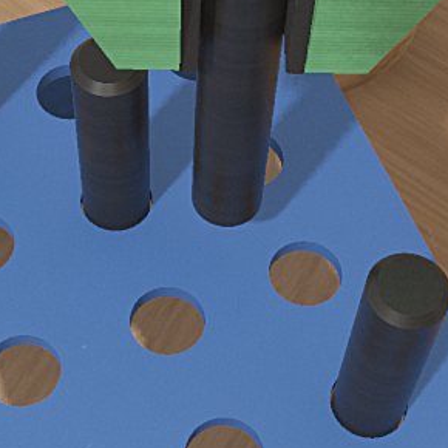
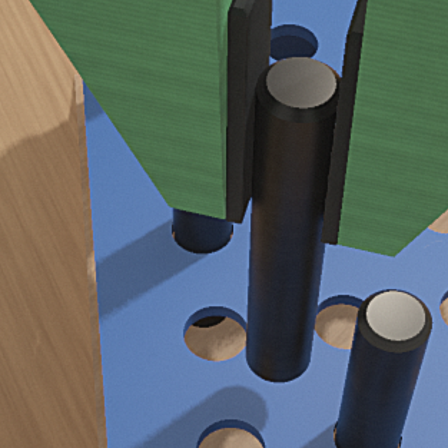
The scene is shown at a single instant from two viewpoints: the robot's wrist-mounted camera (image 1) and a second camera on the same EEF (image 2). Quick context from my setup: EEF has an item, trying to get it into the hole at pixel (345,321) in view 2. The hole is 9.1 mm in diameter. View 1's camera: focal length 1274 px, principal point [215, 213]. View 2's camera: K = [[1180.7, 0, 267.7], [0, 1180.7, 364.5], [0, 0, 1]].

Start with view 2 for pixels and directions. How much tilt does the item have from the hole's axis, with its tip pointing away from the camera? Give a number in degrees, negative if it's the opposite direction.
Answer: 0
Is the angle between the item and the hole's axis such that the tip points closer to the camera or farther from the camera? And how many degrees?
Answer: 0 degrees
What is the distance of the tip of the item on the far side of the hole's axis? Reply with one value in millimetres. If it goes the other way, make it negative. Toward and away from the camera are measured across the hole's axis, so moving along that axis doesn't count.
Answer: -11.8
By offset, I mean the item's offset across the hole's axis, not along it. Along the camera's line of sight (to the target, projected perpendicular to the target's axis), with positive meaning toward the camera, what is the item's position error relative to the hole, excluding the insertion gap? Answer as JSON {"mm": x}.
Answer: {"mm": 11.8}
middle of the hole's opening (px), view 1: [167, 320]
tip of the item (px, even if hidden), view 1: [226, 200]
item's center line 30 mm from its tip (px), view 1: [239, 44]
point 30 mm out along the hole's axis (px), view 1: [169, 187]
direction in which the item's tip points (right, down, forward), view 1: [-0.04, 0.52, 0.86]
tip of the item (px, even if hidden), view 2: [277, 358]
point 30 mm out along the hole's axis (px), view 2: [368, 182]
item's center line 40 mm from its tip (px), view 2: [295, 152]
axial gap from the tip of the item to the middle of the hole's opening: 7.0 mm
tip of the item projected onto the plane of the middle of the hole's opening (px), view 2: [275, 385]
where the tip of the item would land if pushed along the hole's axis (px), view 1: [223, 230]
